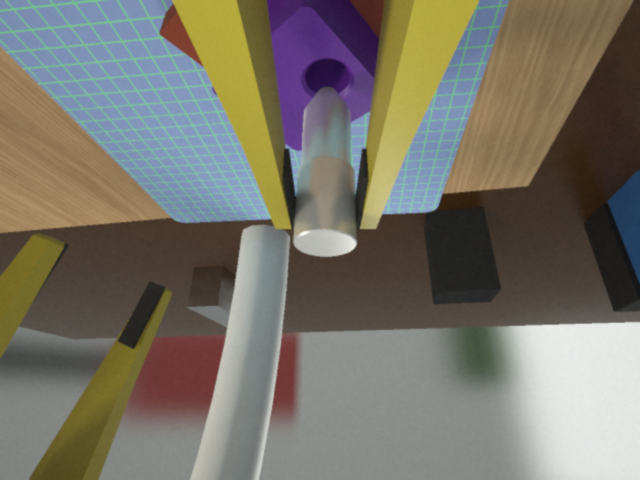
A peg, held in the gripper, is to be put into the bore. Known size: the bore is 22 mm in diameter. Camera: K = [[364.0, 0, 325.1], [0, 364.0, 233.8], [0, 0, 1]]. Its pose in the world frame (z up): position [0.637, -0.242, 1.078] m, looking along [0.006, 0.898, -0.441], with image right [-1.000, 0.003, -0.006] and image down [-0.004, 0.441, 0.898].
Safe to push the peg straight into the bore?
Yes. It's lined up and straight, so push it straight in.

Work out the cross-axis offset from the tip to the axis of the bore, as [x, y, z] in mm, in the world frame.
[0.0, 0.2, 0.0]

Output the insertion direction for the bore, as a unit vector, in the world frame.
[0.00, 0.00, -1.00]

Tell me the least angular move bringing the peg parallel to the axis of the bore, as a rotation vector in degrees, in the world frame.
[0, 0, 0]
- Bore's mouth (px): [327, 81]
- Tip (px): [327, 95]
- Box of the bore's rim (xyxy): [305, 61, 350, 98]
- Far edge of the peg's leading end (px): [327, 102]
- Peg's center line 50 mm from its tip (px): [326, 182]
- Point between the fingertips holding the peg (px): [325, 217]
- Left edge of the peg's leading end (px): [317, 94]
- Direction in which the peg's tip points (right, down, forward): [0.01, -0.90, 0.44]
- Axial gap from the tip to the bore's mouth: 9.5 mm
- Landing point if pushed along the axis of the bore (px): [327, 80]
